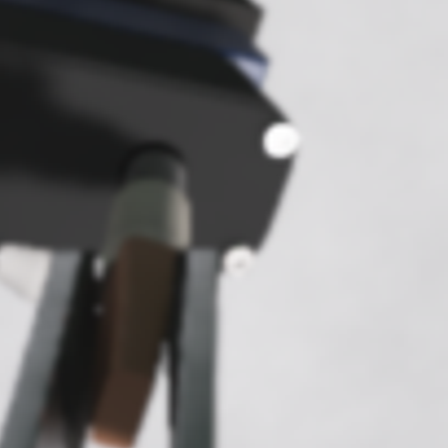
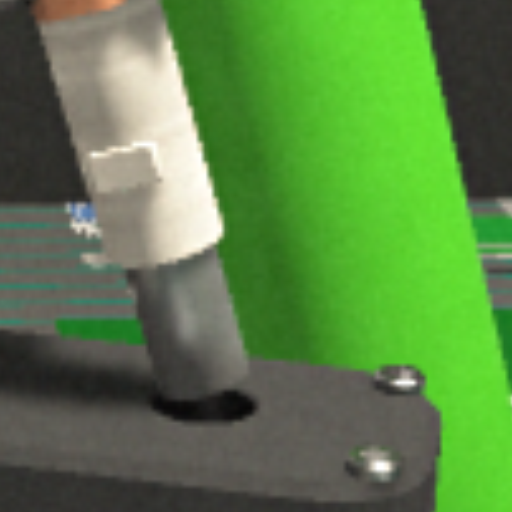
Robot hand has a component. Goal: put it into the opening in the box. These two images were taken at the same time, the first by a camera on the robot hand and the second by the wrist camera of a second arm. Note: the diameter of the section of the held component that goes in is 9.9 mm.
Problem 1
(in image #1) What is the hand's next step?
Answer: Swing the component's tail end 17 degrees to the right and 2 degrees toward the bottom of the picture, pivoting on its tip. Then push it straight in.
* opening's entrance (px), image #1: (152, 173)
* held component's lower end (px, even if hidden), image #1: (156, 178)
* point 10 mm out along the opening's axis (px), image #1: (167, 197)
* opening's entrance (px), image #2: (203, 402)
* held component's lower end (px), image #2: (205, 381)
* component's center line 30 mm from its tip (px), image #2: (128, 115)
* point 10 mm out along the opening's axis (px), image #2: (208, 314)
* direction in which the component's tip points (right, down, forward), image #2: [0.24, 0.90, 0.37]
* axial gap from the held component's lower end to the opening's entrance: 2.4 mm
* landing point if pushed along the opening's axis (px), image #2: (204, 402)
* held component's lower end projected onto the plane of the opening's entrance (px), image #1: (152, 172)
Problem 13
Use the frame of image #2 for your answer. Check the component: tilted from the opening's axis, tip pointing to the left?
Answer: no
